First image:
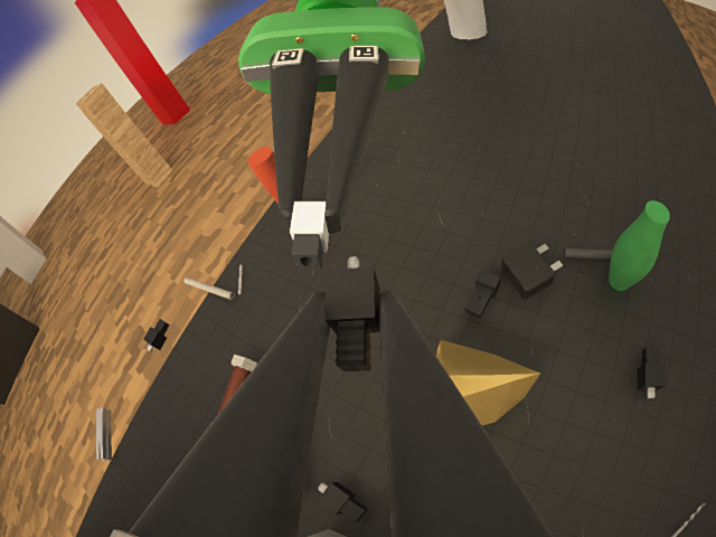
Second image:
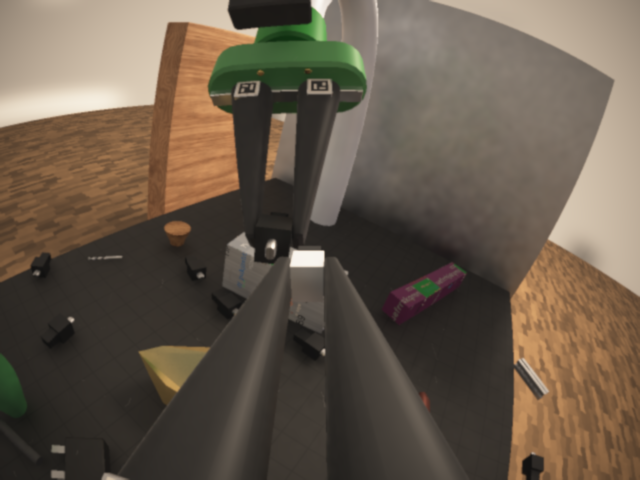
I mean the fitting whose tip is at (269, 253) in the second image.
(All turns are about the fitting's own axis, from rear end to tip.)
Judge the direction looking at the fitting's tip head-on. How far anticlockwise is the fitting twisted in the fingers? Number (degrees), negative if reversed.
-7.7
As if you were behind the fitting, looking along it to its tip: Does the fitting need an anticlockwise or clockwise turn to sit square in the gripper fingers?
Clockwise
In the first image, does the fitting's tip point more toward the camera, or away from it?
Away
